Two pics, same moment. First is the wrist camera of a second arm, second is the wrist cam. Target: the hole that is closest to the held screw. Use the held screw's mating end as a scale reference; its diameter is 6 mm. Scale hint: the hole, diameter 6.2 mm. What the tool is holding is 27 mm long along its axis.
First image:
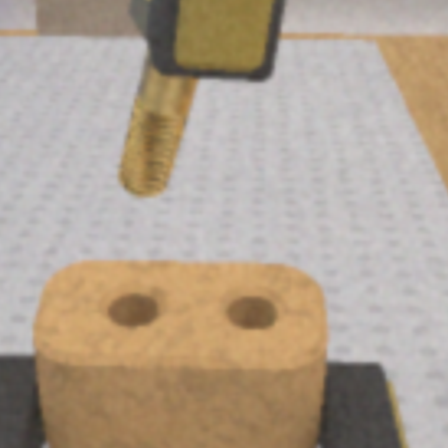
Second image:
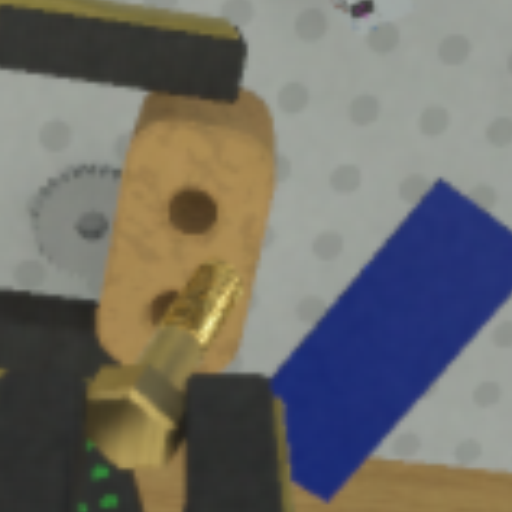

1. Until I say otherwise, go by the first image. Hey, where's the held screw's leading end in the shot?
(142, 179)
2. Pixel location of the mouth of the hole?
(133, 303)
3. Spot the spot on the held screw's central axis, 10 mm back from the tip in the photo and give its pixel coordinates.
(159, 118)
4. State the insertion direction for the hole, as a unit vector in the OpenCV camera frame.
[0.00, 0.81, 0.58]
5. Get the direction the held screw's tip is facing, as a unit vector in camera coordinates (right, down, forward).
[-0.22, 0.61, 0.77]
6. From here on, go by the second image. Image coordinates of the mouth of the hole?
(192, 214)
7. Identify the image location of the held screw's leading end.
(219, 279)
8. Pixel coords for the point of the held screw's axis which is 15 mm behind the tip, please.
(171, 357)
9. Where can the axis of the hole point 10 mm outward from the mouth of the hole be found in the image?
(188, 245)
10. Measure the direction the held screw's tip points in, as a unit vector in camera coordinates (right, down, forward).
[0.37, -0.47, 0.80]
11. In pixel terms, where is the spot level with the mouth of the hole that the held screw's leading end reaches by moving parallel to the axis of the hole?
(222, 230)
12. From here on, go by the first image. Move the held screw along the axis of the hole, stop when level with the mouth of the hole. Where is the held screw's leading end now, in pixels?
(147, 282)
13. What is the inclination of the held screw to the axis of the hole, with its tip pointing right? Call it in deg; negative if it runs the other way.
-11
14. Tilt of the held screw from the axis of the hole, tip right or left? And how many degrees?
11° left
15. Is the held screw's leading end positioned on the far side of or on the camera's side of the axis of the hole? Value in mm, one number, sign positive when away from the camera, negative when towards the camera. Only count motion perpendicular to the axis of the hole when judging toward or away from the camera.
3.9
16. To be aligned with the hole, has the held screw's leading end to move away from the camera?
no
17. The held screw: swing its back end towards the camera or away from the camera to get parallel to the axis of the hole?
away
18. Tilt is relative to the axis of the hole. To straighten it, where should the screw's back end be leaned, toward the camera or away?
It should be leaned away from the camera.
